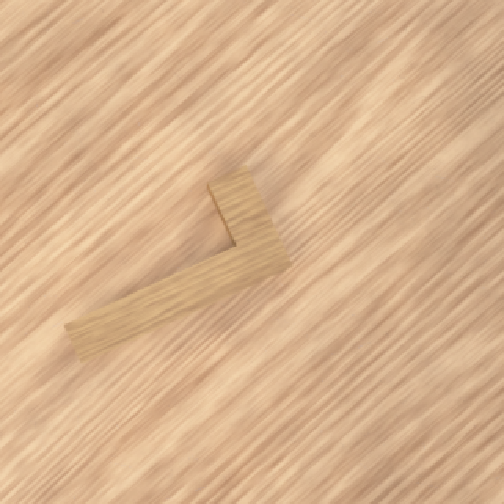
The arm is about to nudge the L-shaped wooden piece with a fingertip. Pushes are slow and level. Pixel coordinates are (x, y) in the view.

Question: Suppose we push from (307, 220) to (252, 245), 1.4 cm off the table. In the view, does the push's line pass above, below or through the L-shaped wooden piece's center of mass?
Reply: Through it

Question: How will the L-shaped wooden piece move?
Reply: It slides along with almost no turn.
